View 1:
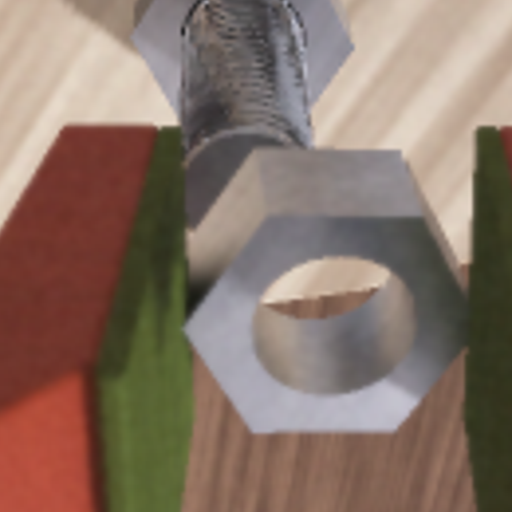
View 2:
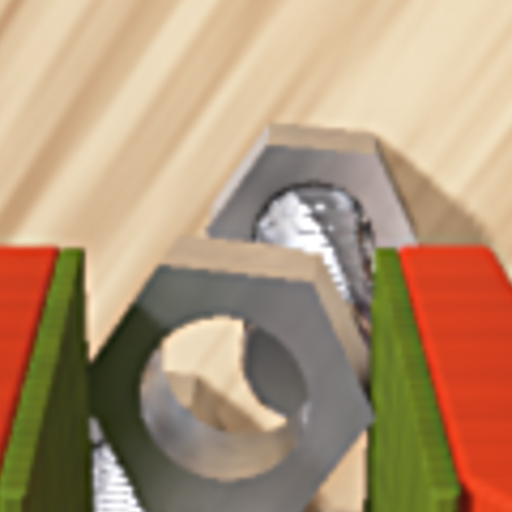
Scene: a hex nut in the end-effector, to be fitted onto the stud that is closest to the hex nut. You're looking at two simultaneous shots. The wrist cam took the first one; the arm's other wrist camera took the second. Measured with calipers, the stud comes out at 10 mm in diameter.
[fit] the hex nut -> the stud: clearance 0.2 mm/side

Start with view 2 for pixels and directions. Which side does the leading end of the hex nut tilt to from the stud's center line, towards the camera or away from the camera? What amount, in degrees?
4° away
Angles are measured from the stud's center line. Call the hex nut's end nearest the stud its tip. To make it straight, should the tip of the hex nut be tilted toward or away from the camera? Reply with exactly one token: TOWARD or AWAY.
TOWARD
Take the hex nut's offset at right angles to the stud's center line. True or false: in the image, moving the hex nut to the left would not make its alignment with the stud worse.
False
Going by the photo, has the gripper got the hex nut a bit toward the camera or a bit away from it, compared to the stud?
A bit toward the camera, 2 mm.
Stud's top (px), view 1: (247, 195)
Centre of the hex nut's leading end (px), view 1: (318, 254)
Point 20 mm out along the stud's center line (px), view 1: (251, 350)
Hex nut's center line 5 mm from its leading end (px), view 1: (327, 296)
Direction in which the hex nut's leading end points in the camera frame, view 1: [-0.14, -0.56, 0.82]
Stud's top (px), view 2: (309, 360)
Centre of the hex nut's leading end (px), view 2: (240, 360)
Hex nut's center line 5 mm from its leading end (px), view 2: (231, 383)
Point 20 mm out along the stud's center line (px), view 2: (306, 485)
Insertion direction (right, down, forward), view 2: [0.04, -0.40, 0.92]
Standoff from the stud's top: 5 mm
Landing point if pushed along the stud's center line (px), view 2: (244, 333)
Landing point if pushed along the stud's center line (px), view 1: (314, 218)
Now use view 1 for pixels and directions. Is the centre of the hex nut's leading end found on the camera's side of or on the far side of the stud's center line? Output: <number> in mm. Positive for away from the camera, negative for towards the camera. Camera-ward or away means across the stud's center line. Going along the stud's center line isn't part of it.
2
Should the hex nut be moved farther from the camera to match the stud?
No
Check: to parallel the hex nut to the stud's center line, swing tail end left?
Yes
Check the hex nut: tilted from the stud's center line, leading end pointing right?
No
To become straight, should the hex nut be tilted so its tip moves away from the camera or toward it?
It should be tilted so its tip moves away from the camera.
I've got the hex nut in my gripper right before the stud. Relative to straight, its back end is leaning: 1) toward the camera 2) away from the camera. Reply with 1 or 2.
2
